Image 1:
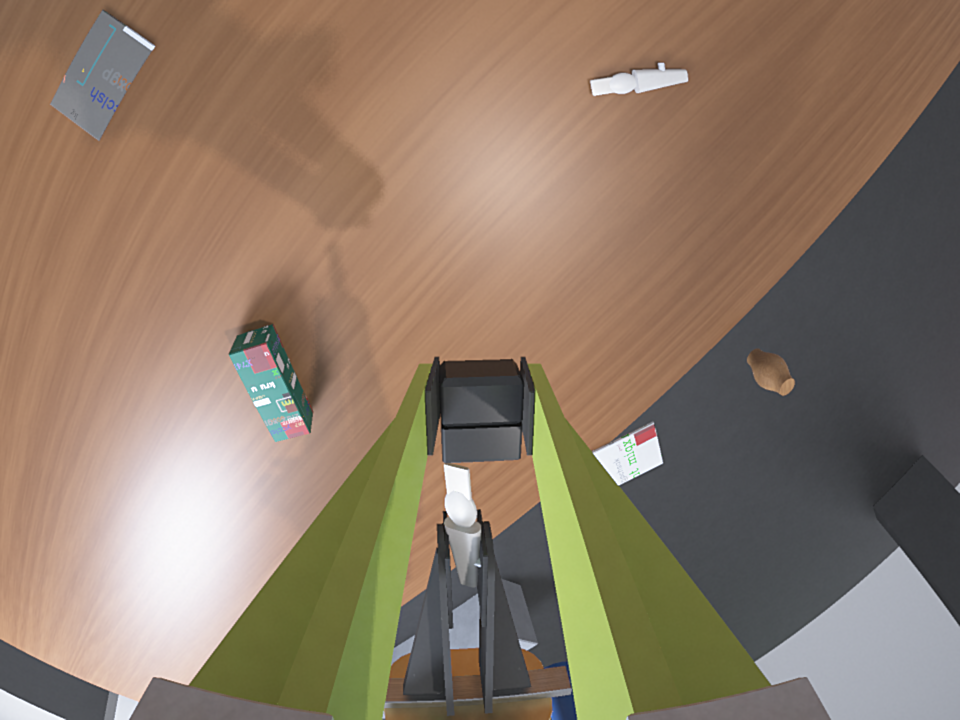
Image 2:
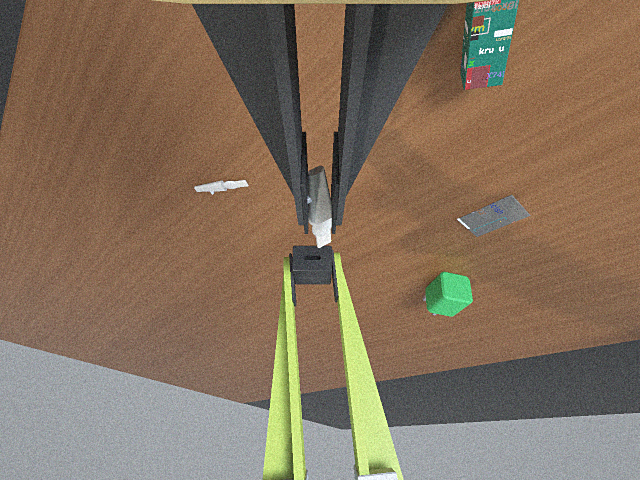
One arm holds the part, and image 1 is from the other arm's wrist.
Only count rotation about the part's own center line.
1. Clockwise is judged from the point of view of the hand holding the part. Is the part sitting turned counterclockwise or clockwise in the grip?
counterclockwise
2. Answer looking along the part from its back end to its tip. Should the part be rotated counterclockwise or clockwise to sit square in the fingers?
clockwise
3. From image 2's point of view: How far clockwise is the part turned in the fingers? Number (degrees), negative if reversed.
-29
